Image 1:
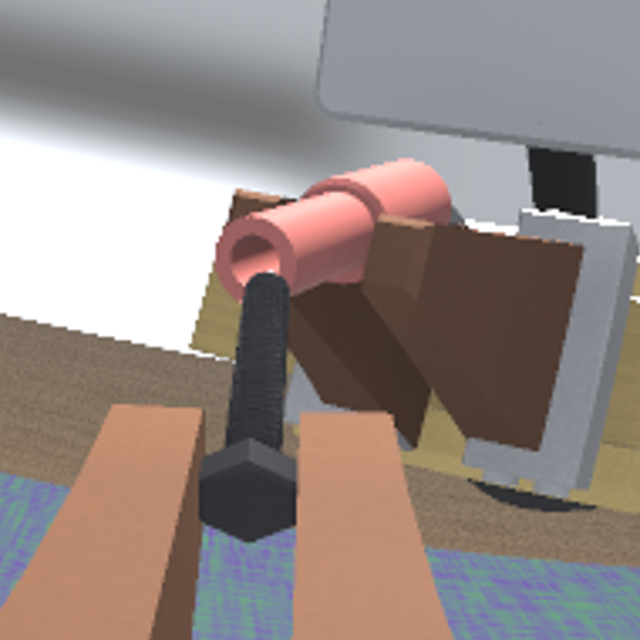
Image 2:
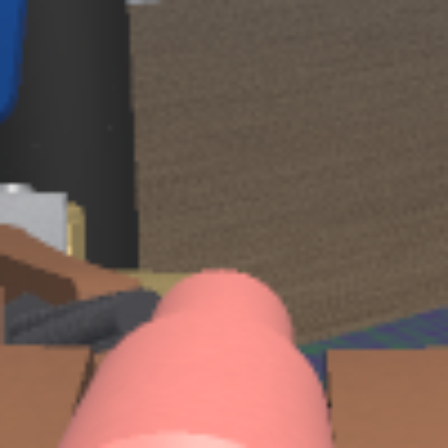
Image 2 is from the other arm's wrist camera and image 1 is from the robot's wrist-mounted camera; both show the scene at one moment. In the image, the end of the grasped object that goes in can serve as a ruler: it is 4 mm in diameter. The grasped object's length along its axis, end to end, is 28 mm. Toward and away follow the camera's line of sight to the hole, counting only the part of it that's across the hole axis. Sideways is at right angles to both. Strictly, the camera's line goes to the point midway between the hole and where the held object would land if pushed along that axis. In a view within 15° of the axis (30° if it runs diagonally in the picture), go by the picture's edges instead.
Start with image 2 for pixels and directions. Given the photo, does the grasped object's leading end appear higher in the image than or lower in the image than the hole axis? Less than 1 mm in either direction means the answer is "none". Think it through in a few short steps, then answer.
Tip at (143, 316), hole at (220, 340)
Gap along the axis ≈ 7.5 mm
Pushed straight in, it lands at (132, 342)
Its miss has a component of 3.0 px down in the image
Scale that way ≈ 16.16 px/mm
Offset = 3.0 / 16.16 = 0.2 mm
=> none

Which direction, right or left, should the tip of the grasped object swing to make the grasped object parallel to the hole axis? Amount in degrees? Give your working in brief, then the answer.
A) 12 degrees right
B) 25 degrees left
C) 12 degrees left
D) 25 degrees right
Tip at (143, 316)
20 mm back along its center line: (51, 333)
If it were straight, that would be at (165, 265)
The difference has a component of 111.1 px left
At about 12.9 px/mm, that's 111.1 / 12.9 = 8.6 mm
Its tail end leans asin(8.6 / 20) = 25° that way, so its tip points right
=> B

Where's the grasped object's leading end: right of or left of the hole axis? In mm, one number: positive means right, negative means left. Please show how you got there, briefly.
Tip at (143, 316), hole at (220, 340)
Gap along the axis ≈ 7.5 mm
Pushed straight in, it lands at (132, 342)
Its miss has a component of 88.8 px left
Scale that way ≈ 16.8 px/mm
Offset = 88.8 / 16.8 = 5.3 mm
=> -5.3

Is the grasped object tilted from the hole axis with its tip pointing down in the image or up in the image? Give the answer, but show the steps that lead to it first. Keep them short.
Tip at (143, 316)
20 mm back along its center line: (51, 333)
If it were straight, that would be at (165, 265)
The difference has a component of 64.1 px down in the image
At about 12.59 px/mm, that's 64.1 / 12.59 = 5.1 mm
Its tail end leans asin(5.1 / 20) = 15° that way, so its tip points up in the image
=> Up
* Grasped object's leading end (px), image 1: (267, 290)
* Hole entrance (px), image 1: (254, 262)
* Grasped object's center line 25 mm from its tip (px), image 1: (250, 476)
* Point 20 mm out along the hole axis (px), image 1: (131, 304)
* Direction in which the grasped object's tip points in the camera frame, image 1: [0.03, -0.28, 0.96]
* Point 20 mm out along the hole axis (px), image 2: (230, 280)
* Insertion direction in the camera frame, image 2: [0.00, -0.09, -1.00]
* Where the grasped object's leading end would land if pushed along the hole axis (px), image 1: (305, 274)

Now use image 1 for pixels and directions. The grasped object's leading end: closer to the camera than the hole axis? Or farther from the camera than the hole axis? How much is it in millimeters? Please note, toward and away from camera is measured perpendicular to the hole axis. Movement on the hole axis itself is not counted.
Closer, 4.5 mm

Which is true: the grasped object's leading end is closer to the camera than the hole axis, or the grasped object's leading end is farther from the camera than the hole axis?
Closer
